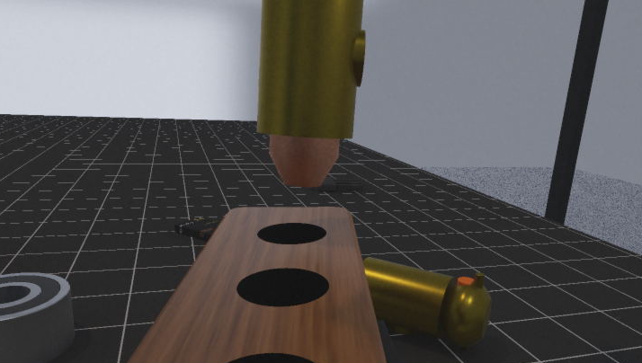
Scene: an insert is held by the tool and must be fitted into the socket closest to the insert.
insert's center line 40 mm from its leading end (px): (311, 31)
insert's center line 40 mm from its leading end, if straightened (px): (299, 29)
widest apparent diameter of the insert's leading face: 37 px
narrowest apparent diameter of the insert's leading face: 5 px
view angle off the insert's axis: 82 degrees
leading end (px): (302, 184)
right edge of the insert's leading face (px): (320, 185)
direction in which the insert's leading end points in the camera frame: [-0.07, 0.97, 0.21]
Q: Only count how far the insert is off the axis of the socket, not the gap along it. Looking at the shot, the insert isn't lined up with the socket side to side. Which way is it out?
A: Right
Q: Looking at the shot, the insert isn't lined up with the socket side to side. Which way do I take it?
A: Left
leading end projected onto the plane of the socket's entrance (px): (302, 229)
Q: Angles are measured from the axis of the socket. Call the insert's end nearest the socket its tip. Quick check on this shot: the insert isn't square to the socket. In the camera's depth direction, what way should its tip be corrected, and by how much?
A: Away from the camera, 4°
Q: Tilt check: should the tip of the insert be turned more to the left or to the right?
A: right
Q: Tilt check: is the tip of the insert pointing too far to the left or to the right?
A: left
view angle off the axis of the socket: 72 degrees
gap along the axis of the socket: 13 mm
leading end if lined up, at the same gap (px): (291, 186)
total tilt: 6 degrees
